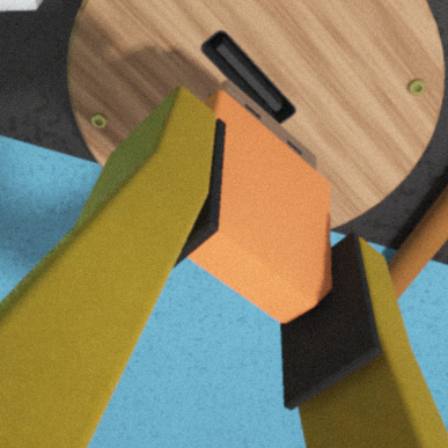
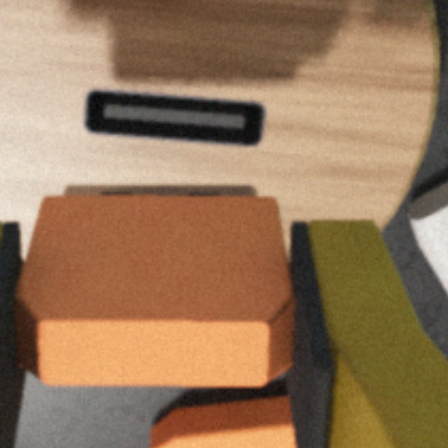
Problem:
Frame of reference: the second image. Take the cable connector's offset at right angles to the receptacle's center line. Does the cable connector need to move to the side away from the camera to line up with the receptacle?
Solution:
No
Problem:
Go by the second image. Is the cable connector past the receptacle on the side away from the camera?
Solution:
Yes
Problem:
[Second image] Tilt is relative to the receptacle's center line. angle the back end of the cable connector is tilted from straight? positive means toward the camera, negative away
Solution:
+4°
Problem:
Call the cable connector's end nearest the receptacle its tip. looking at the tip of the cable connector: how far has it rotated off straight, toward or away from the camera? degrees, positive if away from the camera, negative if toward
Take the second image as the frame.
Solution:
+4°
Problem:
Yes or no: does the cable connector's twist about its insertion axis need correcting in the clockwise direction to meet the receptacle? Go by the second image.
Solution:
Yes
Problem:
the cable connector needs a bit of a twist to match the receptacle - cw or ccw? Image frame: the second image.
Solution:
cw
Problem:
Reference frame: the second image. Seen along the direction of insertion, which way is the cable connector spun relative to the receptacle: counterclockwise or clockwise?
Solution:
It's spun counterclockwise.
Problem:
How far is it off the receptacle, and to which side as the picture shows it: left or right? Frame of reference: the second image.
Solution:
2.0 mm to the left
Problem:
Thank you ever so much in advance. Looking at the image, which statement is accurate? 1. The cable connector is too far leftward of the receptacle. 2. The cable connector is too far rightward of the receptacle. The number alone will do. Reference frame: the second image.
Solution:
1
